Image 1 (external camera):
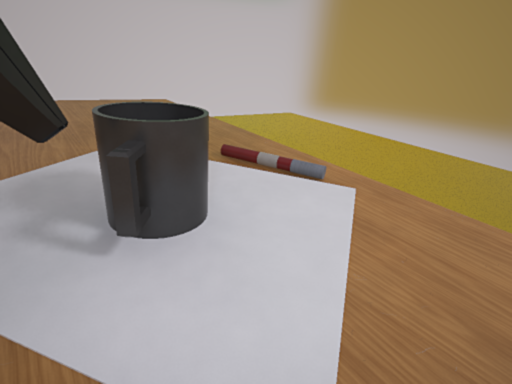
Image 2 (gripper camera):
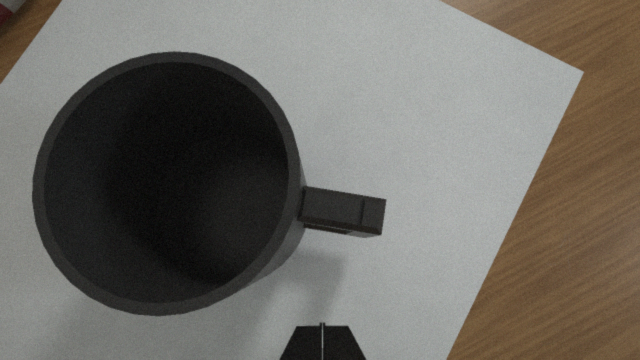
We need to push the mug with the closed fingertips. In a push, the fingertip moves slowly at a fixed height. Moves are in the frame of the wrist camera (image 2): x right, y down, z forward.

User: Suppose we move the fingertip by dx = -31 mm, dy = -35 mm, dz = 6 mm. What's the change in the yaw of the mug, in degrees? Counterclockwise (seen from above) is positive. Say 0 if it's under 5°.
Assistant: 0

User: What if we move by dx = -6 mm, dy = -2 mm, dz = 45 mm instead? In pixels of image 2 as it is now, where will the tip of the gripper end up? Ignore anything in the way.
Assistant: (307, 290)
